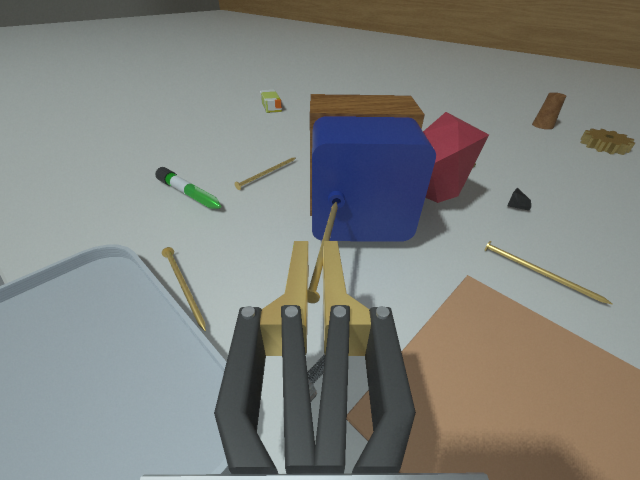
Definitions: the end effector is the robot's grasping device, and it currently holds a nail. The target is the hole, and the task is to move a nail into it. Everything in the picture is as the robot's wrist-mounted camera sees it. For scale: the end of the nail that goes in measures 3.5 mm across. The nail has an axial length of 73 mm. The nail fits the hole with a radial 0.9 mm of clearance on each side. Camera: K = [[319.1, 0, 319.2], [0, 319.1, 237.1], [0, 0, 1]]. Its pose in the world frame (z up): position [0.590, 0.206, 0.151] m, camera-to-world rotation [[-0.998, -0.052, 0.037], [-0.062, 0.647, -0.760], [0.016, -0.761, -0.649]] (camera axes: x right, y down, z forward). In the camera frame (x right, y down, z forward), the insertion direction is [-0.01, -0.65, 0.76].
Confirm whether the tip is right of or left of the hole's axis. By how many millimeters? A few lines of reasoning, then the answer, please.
Tip at (336, 202), hole at (336, 201)
Gap along the axis ≈ 1.3 mm
Pushed straight in, it lands at (336, 201)
Its miss has a component of 0.4 px left
Scale that way ≈ 1.67 px/mm
Offset = 0.4 / 1.67 = 0.2 mm
So: 0.2 mm left

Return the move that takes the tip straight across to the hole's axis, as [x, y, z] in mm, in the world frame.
[-0.3, 0.0, -0.7]

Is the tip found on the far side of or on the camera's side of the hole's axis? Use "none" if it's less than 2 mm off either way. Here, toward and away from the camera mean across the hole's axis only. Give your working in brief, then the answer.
Tip at (336, 202), hole at (336, 201)
Gap along the axis ≈ 1.3 mm
Pushed straight in, it lands at (336, 201)
Its miss has a component of 1.0 px towards the camera
Scale that way ≈ 1.39 px/mm
Offset = 1.0 / 1.39 = 0.7 mm
So: none

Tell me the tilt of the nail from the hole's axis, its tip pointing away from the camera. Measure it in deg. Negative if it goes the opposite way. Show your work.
Tip at (336, 202)
50 mm back along its center line: (320, 259)
If it were straight, that would be at (341, 261)
The difference has a component of 2.3 px towards the camera
At about 1.5 px/mm, that's 2.3 / 1.5 = 1.5 mm
Its back end leans asin(1.5 / 50) = 2° that way, so its tip points away from the camera
So: +2

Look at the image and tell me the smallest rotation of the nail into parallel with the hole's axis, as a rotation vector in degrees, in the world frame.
[0, 0, 11]

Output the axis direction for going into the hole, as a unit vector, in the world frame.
[0.07, -1.00, 0.00]

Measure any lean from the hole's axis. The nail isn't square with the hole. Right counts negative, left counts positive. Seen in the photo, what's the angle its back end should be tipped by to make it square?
-11°

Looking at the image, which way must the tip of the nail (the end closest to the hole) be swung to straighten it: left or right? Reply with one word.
left
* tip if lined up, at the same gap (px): (336, 203)
